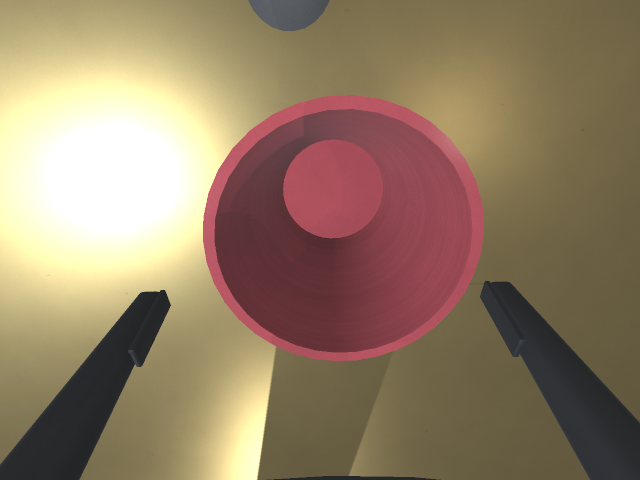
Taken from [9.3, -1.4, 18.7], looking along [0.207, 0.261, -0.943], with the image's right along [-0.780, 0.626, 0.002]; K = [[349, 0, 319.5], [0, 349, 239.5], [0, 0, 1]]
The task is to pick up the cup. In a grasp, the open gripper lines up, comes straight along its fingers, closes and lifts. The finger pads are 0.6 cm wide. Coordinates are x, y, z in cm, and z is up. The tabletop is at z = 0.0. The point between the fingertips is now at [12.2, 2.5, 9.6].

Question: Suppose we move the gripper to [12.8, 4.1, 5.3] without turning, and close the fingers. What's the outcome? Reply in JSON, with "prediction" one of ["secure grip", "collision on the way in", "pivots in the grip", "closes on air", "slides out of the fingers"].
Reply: {"prediction": "slides out of the fingers"}

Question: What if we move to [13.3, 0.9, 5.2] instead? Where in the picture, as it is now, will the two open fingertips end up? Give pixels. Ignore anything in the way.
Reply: [165, 233] and [391, 226]

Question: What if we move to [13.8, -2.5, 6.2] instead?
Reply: [73, 179] and [329, 171]

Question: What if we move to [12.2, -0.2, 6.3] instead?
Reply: [150, 201] and [404, 194]

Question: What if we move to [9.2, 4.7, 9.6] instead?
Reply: [294, 293] and [610, 284]

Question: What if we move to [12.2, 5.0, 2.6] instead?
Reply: [262, 264] and [446, 259]

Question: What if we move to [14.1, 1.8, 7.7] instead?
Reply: [139, 288] and [399, 281]

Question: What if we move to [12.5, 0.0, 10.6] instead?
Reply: [72, 256] and [437, 245]

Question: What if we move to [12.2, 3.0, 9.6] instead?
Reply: [180, 308] and [489, 299]
